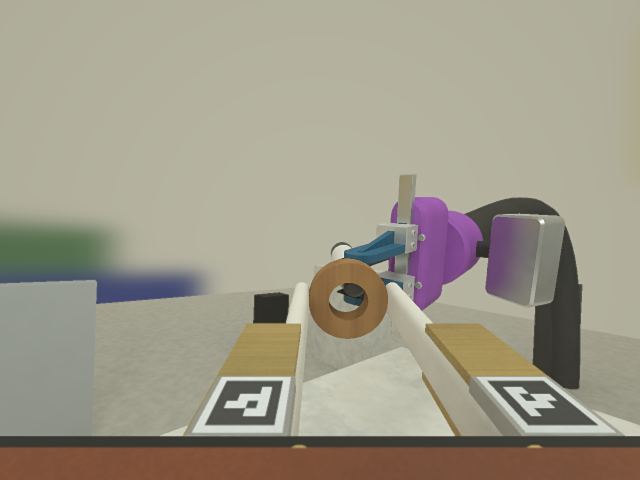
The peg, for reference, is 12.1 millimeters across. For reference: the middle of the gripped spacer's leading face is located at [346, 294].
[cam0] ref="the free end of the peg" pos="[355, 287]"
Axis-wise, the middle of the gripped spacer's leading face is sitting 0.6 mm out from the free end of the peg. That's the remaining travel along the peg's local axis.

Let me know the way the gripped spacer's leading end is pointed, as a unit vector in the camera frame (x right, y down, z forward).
[-0.02, -0.17, 0.98]

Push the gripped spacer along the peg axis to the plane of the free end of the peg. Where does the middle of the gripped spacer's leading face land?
[345, 294]

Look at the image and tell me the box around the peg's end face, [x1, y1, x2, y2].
[347, 279, 363, 294]

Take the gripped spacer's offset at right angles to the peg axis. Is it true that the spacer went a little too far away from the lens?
Yes

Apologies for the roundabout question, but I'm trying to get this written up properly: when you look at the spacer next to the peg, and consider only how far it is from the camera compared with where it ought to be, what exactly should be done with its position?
Move it closer to the camera
